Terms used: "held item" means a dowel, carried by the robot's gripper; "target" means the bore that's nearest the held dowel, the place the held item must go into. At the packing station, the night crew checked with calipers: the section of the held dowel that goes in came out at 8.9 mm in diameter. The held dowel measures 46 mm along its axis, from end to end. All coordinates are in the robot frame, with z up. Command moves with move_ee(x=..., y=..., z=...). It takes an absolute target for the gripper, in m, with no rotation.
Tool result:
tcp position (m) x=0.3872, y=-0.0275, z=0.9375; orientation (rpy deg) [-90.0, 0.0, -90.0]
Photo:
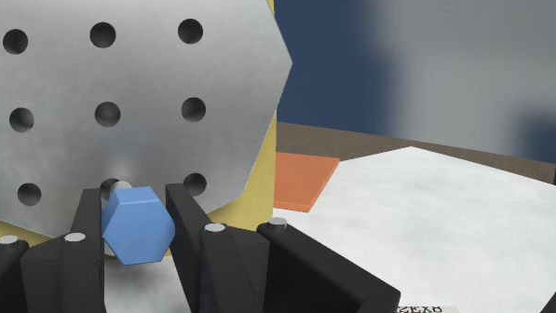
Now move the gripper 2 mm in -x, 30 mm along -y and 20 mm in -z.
move_ee(x=0.3852, y=-0.0575, z=0.9175)
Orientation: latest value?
[-90.0, 0.0, -90.0]
